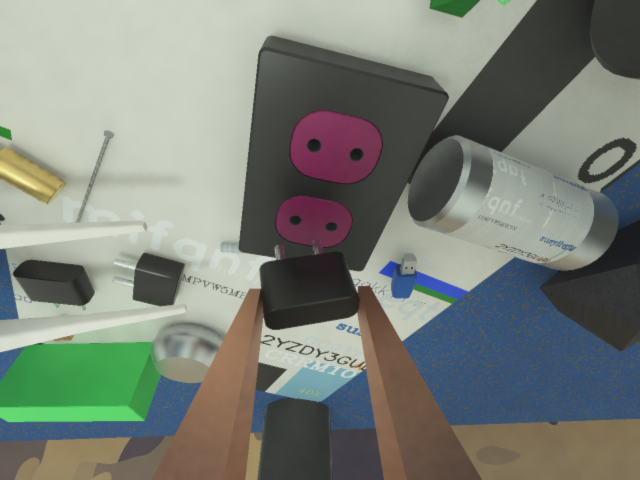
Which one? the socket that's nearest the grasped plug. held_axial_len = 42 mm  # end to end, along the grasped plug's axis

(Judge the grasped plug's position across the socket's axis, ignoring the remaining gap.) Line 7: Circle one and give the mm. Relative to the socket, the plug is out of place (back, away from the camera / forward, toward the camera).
Back, away from the camera, 5.4 mm
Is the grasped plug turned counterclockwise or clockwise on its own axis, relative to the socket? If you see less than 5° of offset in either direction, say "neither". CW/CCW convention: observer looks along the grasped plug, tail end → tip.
counterclockwise
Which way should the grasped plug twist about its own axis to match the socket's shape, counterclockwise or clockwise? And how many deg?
clockwise, 14°
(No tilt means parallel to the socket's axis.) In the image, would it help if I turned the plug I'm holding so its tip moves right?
Yes
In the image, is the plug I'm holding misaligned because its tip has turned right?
No
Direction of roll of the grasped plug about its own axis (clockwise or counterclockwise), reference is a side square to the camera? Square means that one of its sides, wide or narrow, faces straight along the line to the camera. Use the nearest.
clockwise
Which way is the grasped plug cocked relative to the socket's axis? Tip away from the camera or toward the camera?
toward
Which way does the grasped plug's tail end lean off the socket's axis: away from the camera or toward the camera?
away
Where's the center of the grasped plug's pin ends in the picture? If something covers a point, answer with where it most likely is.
[297, 244]
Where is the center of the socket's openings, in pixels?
[313, 223]
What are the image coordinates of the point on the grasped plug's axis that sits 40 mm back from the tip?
[312, 311]
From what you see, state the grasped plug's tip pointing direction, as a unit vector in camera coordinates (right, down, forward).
[-0.18, -0.69, 0.70]
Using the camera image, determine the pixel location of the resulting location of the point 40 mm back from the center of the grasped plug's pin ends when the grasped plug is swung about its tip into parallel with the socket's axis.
[293, 310]
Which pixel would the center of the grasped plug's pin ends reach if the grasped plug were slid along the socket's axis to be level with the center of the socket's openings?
[298, 231]
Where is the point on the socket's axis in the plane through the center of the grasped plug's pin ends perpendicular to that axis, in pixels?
[313, 236]
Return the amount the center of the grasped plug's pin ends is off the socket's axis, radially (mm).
9.6 mm
